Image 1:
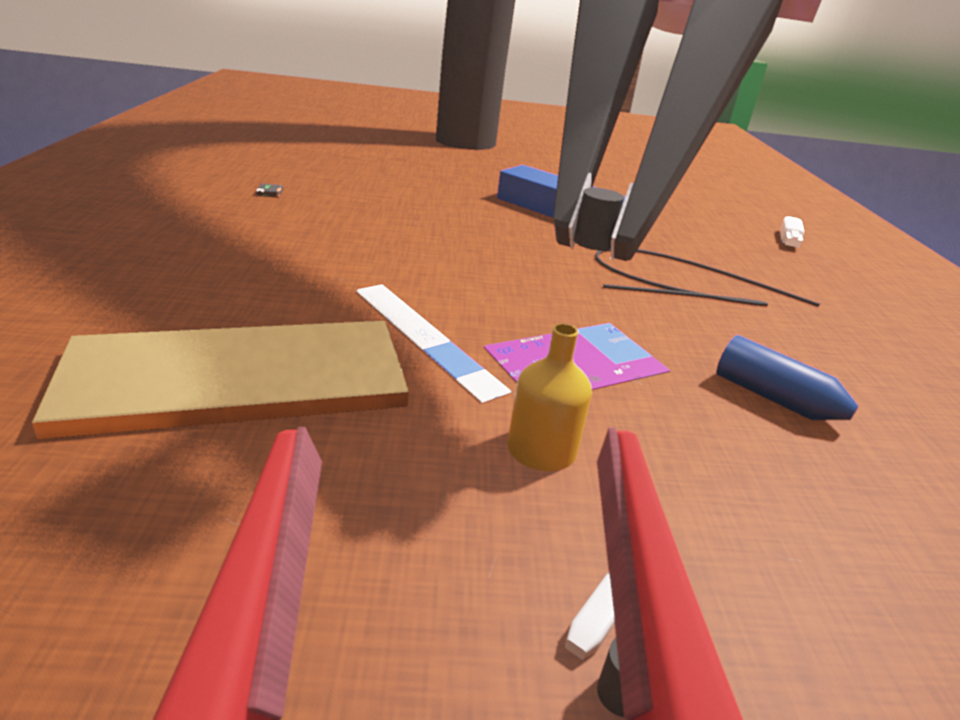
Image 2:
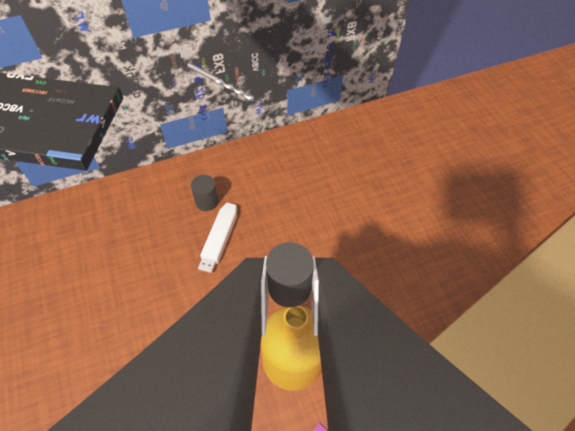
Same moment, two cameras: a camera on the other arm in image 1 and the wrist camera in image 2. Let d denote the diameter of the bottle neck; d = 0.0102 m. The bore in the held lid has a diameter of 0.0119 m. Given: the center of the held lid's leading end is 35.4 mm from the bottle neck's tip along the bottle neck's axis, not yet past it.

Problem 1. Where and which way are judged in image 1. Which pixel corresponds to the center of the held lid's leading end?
(592, 243)

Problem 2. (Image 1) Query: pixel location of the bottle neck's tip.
(565, 329)

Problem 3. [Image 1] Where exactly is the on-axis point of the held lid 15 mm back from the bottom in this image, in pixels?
(601, 203)

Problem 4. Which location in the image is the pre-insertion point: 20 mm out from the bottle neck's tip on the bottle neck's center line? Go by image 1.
(575, 282)

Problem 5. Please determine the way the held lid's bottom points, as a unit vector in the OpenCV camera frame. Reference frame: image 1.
[-0.12, 0.85, 0.51]

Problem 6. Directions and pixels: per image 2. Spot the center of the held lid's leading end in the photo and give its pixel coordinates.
(289, 287)

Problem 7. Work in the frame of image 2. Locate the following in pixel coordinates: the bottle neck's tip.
(295, 316)

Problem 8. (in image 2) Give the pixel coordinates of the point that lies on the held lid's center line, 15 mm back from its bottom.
(289, 268)

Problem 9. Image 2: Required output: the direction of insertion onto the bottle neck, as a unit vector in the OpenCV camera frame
[-0.01, 0.55, 0.84]

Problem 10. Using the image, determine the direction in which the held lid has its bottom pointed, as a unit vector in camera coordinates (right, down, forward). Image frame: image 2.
[0.00, 0.53, 0.85]

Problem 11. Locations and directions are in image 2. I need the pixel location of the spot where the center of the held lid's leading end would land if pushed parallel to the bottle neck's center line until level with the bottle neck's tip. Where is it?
(288, 324)

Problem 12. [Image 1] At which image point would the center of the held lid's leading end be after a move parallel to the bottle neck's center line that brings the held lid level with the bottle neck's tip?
(575, 328)

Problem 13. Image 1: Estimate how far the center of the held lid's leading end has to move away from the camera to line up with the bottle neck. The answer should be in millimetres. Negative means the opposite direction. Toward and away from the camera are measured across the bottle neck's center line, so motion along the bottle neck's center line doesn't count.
-3

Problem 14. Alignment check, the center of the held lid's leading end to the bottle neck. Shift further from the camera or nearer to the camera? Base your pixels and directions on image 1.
Nearer

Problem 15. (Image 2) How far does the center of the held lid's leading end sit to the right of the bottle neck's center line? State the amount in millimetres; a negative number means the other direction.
-3
